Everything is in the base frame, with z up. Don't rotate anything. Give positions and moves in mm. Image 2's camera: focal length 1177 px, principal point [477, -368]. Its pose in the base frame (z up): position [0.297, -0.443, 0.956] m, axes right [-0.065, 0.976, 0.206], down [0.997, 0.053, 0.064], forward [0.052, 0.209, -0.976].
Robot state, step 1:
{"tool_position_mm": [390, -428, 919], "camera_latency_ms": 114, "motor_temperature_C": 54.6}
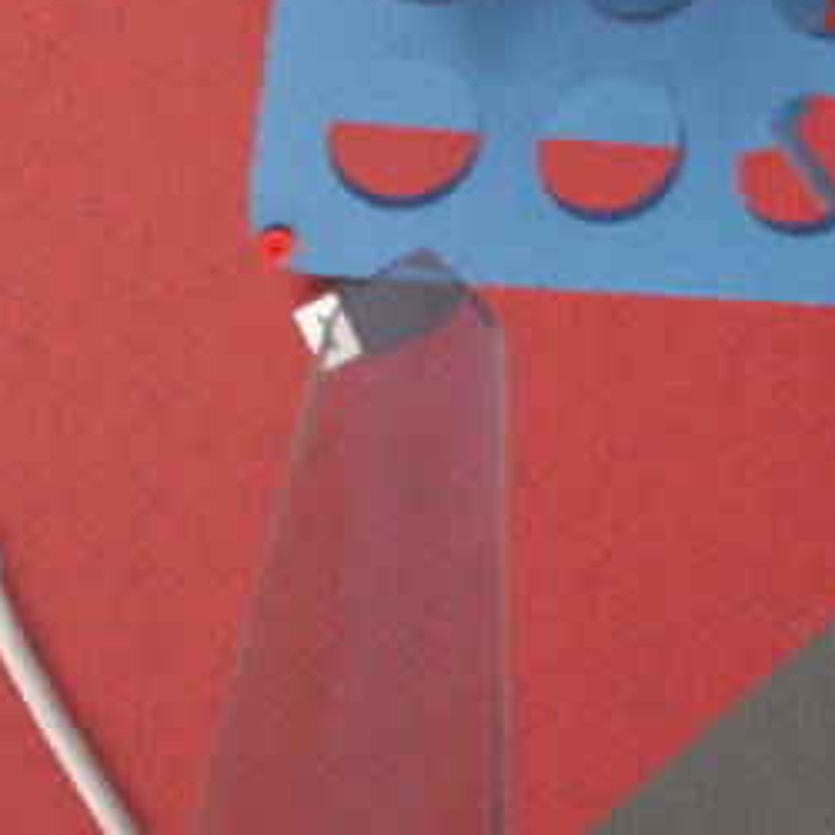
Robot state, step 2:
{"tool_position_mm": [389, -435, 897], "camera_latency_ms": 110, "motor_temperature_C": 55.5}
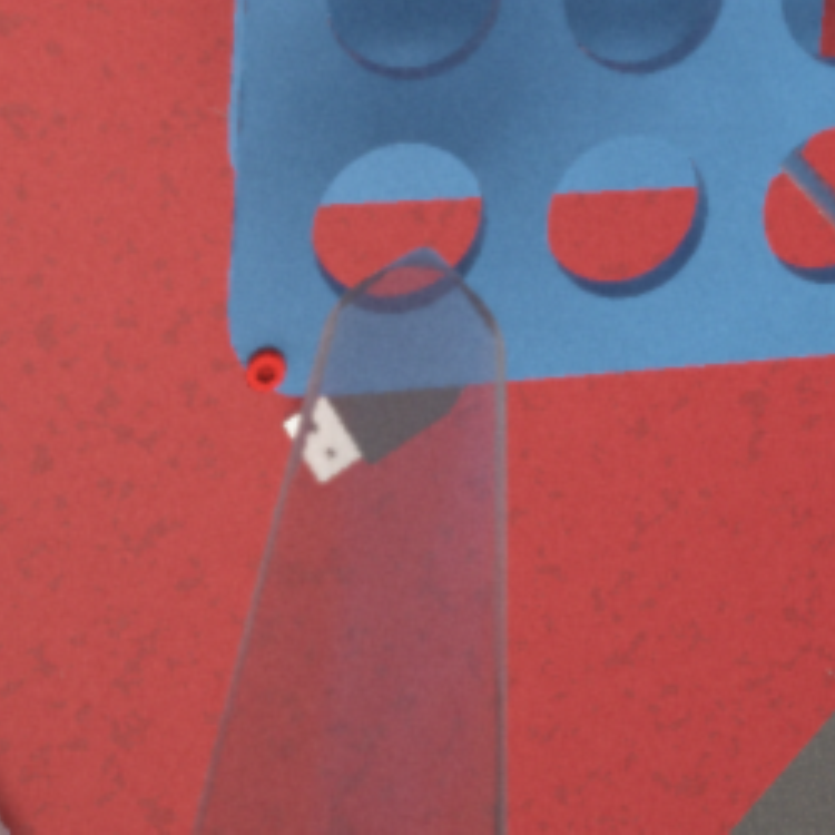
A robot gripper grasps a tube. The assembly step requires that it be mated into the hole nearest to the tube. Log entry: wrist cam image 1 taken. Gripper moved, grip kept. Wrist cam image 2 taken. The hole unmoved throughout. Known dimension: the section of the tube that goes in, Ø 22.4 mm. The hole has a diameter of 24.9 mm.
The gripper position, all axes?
[389, -435, 897]

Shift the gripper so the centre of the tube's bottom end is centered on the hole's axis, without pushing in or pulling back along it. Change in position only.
[-1, -2, 0]
